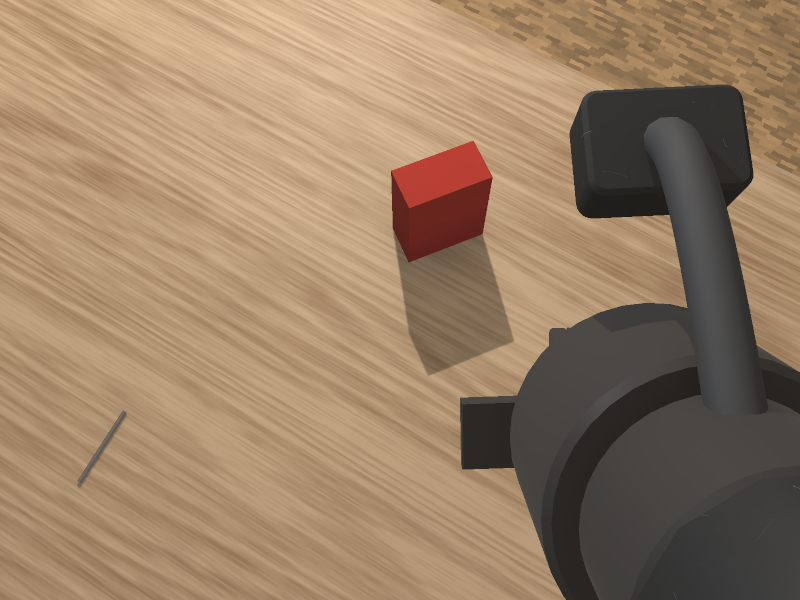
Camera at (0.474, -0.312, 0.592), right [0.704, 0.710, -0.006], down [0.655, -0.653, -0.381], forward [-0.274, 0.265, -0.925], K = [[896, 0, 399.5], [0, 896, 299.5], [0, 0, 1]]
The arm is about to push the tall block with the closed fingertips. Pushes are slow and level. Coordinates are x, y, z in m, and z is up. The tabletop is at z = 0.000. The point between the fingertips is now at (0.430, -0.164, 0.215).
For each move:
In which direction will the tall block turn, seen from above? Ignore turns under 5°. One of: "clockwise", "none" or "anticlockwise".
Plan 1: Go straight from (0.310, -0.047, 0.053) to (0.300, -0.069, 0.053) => clockwise
